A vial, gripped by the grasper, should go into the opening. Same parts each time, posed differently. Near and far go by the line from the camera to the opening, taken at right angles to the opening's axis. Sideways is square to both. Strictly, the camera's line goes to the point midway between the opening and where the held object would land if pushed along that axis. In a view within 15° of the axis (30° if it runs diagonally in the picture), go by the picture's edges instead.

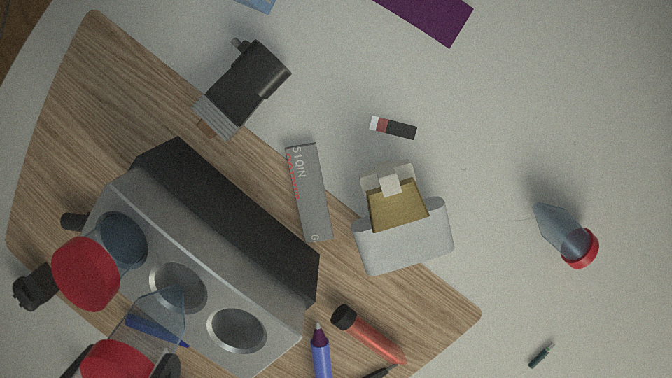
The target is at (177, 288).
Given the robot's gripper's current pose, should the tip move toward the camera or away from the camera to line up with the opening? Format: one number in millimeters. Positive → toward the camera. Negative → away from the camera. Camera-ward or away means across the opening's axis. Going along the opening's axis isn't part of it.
0
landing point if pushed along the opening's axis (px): (177, 289)

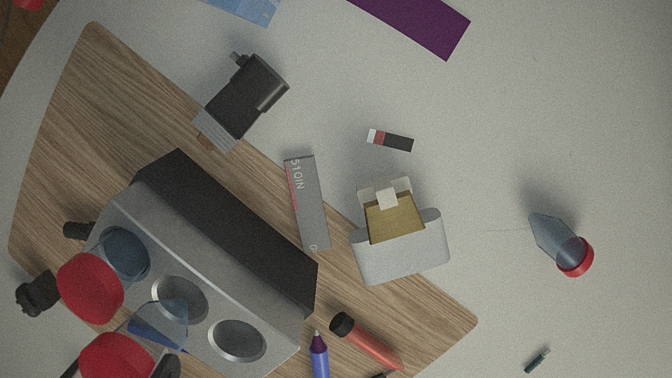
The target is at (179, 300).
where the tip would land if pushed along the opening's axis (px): (183, 301)

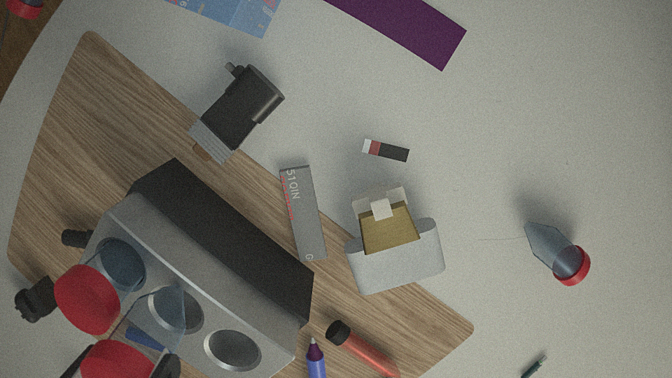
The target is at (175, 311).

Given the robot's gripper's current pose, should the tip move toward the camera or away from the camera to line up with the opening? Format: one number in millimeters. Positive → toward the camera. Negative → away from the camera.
-13
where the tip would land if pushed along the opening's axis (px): (177, 289)

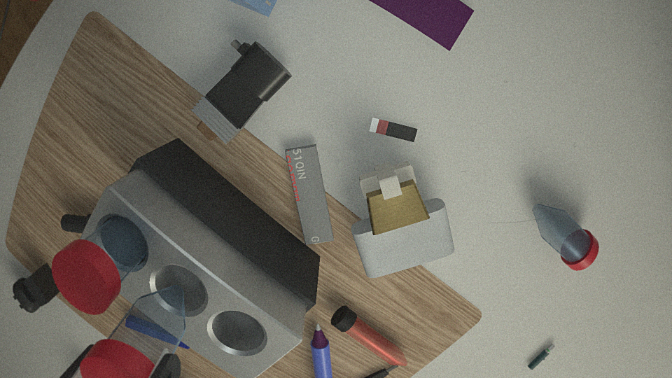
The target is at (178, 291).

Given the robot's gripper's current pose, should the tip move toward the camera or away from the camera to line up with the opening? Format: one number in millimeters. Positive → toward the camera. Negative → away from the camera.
-1
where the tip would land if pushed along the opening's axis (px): (177, 290)

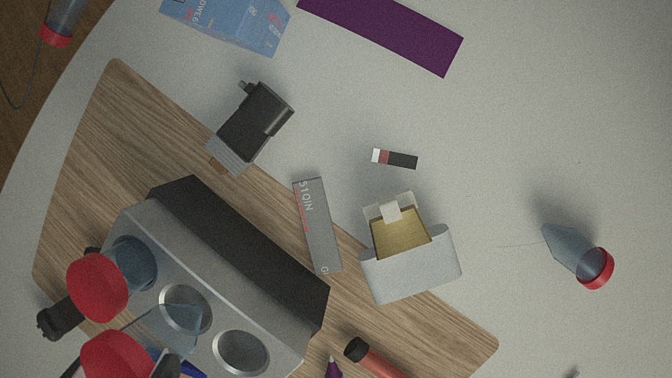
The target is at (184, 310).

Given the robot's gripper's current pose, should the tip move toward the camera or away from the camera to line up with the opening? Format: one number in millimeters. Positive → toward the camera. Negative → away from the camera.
-10
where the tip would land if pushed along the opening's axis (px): (201, 305)

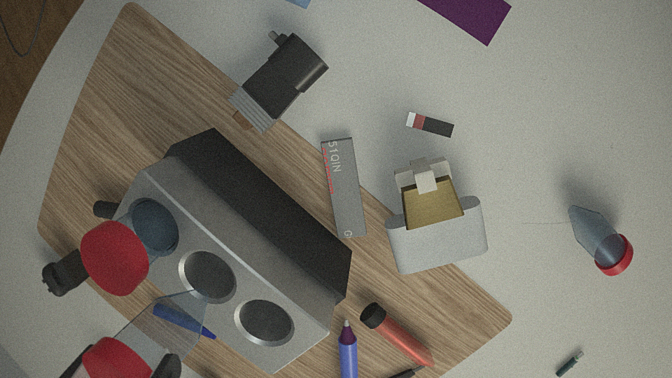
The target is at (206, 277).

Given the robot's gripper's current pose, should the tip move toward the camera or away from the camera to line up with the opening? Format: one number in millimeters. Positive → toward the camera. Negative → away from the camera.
2
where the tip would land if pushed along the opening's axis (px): (209, 284)

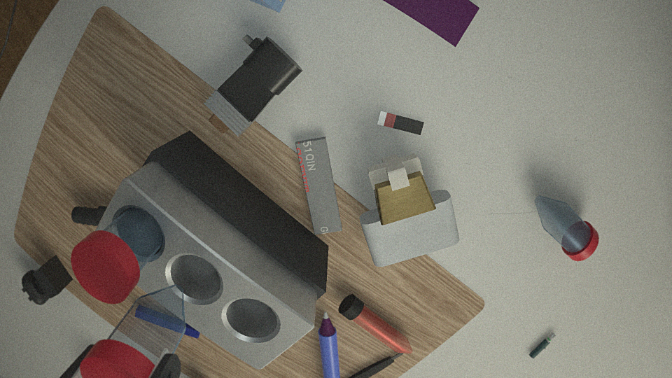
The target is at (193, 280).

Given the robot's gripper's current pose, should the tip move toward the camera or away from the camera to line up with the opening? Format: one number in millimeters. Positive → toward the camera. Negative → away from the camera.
3
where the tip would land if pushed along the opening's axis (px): (183, 279)

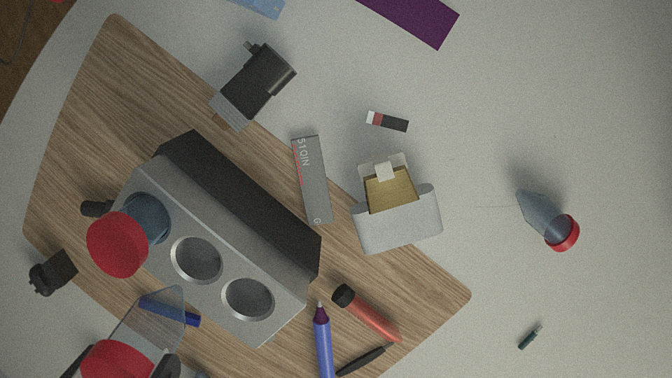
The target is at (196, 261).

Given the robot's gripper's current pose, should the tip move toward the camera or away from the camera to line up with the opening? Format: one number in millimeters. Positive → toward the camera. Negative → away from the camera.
0
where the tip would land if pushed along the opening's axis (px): (196, 261)
